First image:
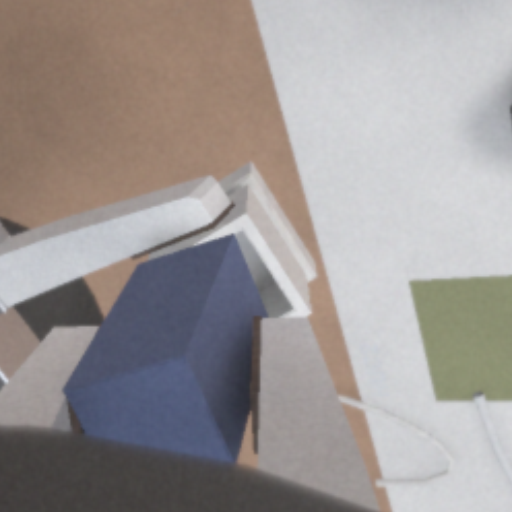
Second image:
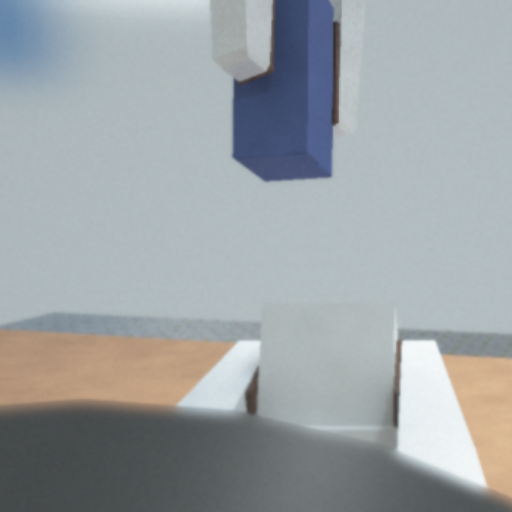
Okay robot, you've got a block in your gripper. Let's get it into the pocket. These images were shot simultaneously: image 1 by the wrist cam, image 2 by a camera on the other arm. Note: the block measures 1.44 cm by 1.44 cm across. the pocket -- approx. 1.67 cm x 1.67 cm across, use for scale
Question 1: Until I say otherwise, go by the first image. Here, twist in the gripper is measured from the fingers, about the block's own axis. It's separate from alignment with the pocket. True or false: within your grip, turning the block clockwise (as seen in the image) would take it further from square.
False
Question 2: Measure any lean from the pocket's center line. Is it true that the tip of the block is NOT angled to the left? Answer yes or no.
yes
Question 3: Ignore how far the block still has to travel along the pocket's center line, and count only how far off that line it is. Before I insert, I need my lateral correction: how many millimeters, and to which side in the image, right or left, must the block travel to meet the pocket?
3 mm, right
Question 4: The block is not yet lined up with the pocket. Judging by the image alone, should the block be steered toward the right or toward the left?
Toward the right
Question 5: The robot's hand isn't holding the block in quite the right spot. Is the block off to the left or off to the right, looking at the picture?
It's off to the left.
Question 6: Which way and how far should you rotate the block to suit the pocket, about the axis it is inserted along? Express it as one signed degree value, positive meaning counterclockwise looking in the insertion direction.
+11.1°
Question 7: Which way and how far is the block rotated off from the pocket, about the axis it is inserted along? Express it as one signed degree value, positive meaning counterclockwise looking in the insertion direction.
-11.1°
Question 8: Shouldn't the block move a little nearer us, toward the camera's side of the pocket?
No
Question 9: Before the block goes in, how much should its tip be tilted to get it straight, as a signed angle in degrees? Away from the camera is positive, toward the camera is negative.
+5.2°
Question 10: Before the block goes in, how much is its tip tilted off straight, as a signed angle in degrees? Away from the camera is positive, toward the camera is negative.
-5.2°
